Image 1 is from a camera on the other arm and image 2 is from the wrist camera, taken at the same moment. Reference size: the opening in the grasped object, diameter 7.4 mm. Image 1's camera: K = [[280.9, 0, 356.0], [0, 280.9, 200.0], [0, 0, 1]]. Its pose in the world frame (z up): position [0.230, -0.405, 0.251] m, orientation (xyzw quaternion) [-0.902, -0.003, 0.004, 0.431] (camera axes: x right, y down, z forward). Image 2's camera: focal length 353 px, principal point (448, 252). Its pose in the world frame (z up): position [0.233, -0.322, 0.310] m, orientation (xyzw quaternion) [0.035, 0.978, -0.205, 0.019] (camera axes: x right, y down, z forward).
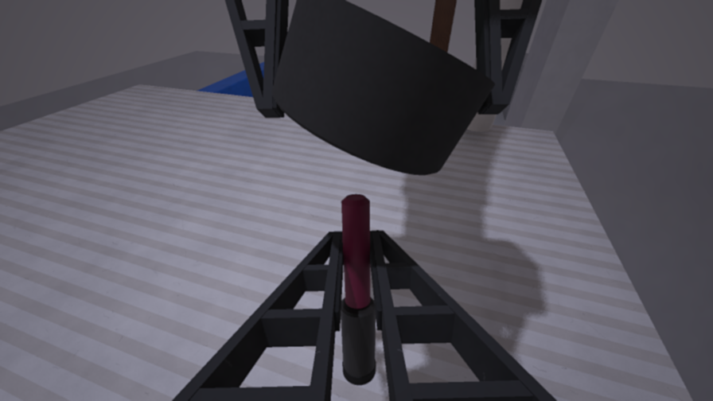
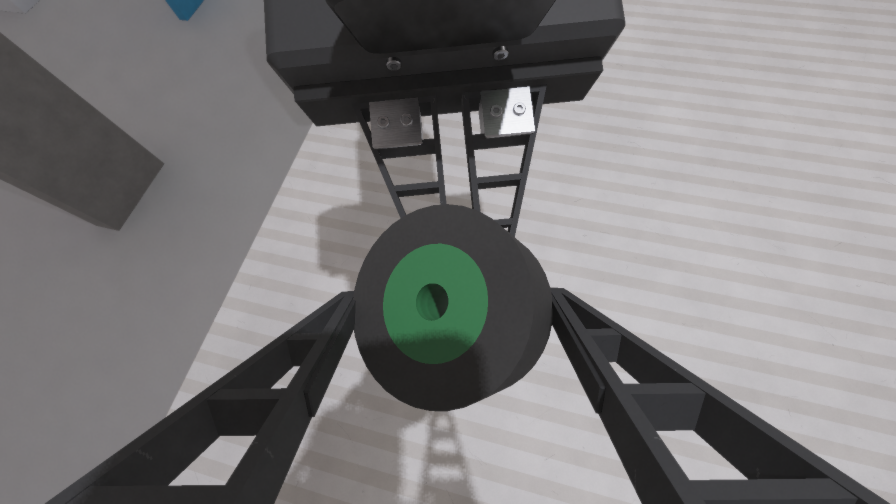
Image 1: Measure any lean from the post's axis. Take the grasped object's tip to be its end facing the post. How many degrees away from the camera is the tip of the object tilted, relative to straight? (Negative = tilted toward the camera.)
10°
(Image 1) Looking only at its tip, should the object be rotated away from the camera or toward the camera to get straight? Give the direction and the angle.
Toward the camera, 10°
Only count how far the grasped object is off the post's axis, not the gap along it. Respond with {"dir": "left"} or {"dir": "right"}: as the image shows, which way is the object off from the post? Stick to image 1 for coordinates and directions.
{"dir": "right"}
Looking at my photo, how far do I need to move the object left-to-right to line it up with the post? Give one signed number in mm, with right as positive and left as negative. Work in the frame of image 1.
-1.5 mm
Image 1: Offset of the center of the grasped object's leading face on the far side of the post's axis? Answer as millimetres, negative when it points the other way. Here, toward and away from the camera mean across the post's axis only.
0.5
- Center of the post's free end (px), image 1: (355, 197)
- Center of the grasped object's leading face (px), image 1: (360, 127)
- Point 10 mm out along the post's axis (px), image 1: (354, 156)
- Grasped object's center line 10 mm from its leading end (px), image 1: (379, 85)
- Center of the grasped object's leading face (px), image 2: (469, 307)
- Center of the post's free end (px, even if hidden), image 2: (471, 301)
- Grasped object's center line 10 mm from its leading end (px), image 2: (452, 304)
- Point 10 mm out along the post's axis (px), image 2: (473, 303)
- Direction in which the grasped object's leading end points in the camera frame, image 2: [0.44, 0.20, 0.88]
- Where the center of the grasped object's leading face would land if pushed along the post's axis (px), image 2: (466, 303)
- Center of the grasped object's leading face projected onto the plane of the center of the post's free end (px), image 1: (361, 196)
